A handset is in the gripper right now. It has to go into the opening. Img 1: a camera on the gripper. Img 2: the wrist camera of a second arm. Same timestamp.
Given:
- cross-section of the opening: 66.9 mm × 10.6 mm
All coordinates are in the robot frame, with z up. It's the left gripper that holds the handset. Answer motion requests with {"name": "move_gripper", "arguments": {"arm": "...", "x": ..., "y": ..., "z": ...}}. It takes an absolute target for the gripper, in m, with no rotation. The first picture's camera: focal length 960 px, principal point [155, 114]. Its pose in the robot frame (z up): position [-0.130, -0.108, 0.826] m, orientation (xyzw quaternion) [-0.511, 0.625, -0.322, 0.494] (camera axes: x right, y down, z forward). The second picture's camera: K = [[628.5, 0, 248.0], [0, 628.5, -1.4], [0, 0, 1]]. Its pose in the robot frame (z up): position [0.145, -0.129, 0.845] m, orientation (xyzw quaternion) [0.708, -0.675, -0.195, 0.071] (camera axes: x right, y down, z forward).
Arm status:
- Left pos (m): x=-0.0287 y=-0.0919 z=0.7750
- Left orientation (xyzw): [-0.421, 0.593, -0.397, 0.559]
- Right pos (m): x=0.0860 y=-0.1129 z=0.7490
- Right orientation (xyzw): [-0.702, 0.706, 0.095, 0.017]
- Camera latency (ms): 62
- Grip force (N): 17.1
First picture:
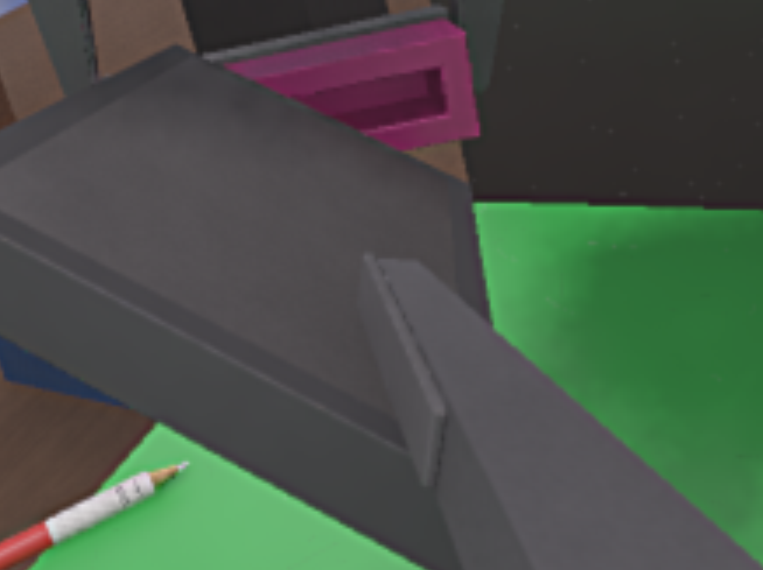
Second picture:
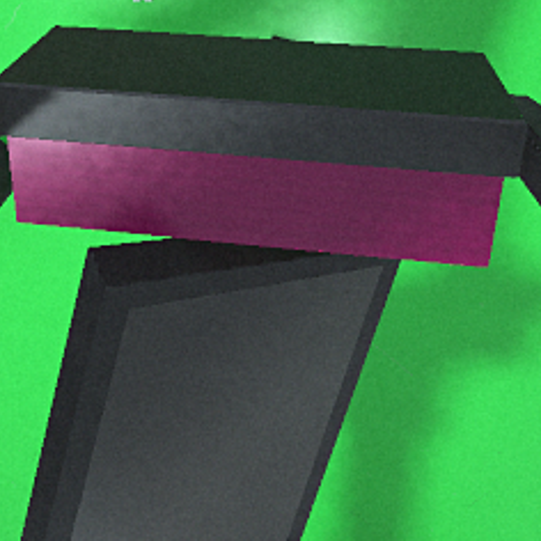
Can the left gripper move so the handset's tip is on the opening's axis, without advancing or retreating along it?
{"name": "move_gripper", "arguments": {"arm": "left", "x": -0.0287, "y": -0.0888, "z": 0.7753}}
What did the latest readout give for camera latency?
62 ms
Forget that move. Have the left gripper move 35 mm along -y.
{"name": "move_gripper", "arguments": {"arm": "left", "x": -0.0287, "y": -0.1269, "z": 0.7750}}
